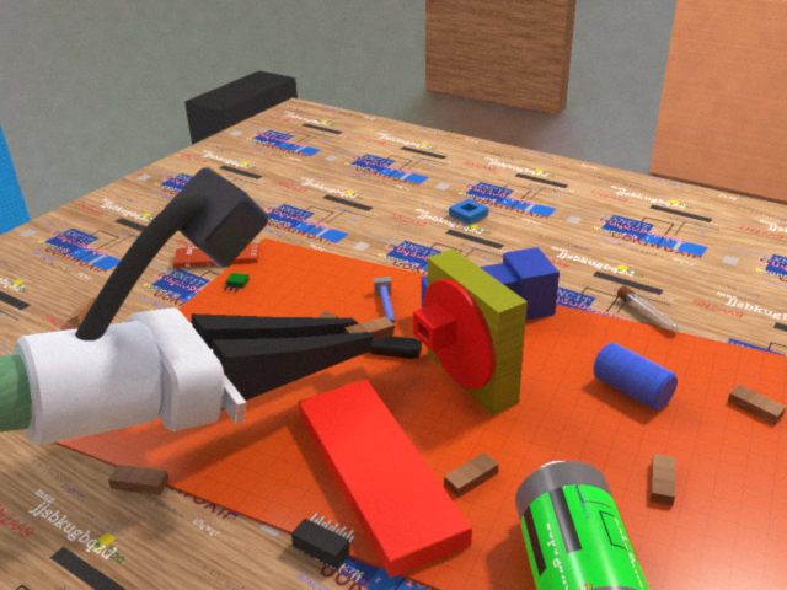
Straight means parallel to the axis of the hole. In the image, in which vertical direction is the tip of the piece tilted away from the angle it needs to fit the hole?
Down

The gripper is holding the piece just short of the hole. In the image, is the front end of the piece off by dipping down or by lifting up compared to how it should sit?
down

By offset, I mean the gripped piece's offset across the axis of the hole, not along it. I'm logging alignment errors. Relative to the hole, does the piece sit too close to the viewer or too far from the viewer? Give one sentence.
It sits too far from the viewer.

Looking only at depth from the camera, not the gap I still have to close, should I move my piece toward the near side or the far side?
Toward the near side.

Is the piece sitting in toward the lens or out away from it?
out

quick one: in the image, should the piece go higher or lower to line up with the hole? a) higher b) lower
b
